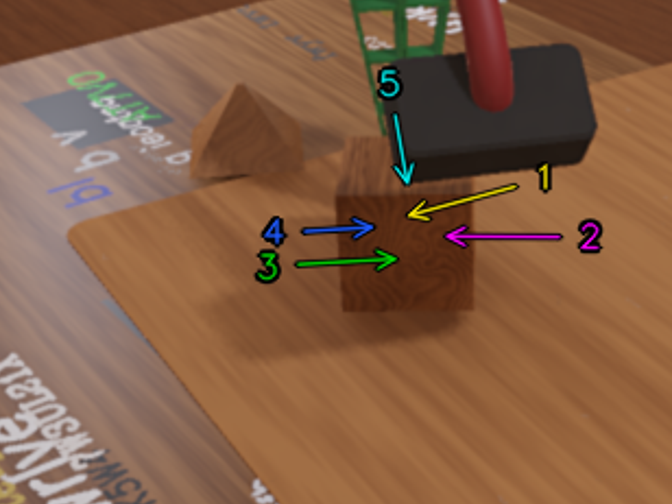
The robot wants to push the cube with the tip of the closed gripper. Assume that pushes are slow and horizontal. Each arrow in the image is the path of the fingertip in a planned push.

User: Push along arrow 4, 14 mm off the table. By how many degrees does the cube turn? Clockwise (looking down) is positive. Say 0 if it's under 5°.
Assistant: 20
